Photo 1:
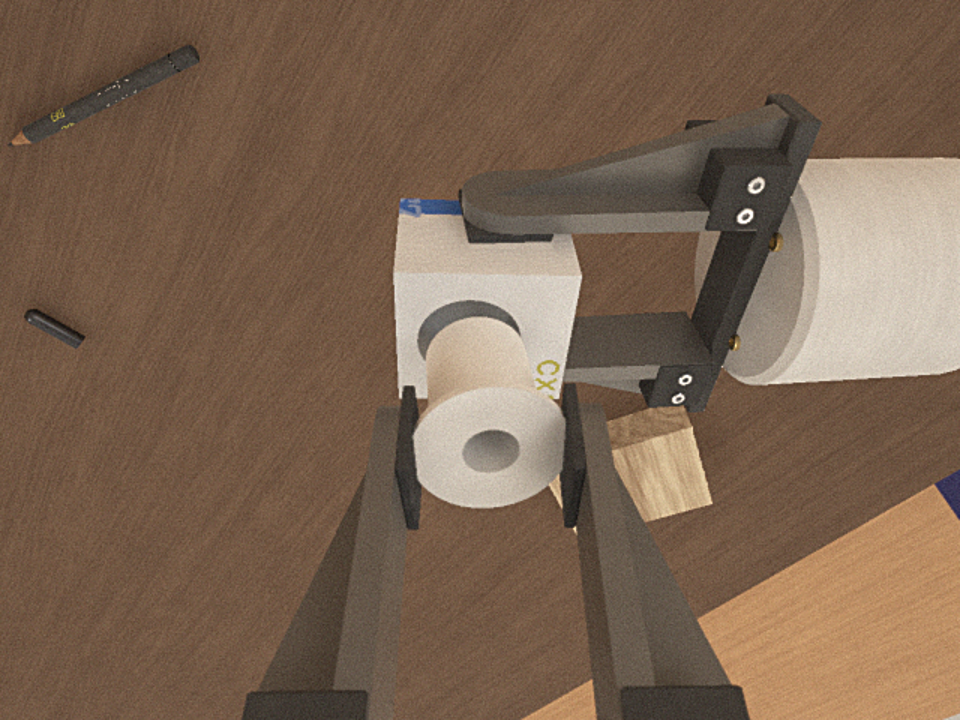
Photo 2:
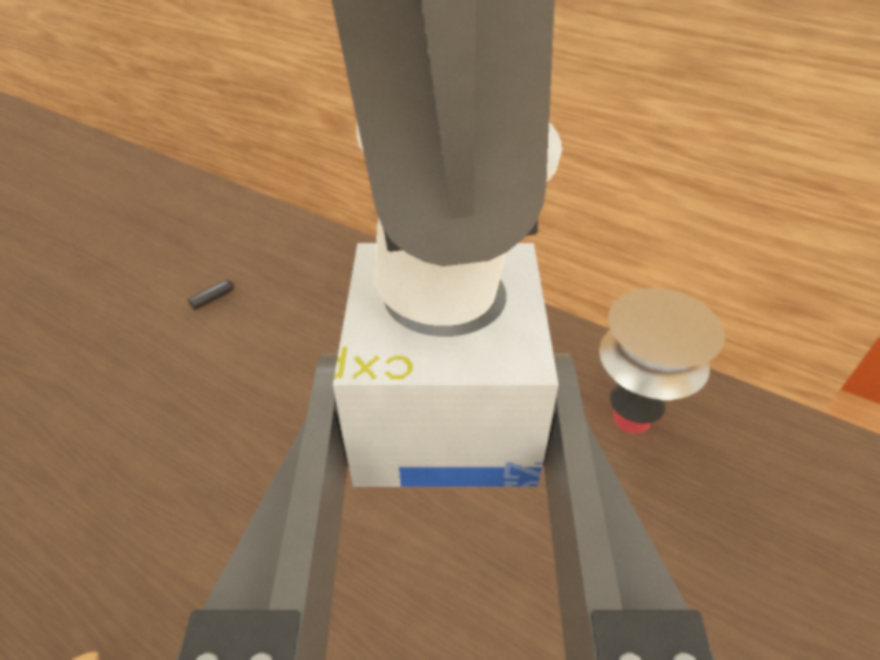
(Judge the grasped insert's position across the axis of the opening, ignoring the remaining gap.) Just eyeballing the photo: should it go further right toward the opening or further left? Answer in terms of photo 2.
It should go further right.
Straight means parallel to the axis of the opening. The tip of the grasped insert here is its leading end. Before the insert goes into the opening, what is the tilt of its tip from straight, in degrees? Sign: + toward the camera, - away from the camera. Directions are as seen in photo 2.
-3°
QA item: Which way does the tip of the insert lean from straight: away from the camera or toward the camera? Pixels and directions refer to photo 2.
The tip leans 3° away from the camera.
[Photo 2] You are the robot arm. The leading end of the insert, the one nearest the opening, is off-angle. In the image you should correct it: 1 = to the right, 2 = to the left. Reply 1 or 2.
1
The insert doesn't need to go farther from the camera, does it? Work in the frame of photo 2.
Yes, it does.
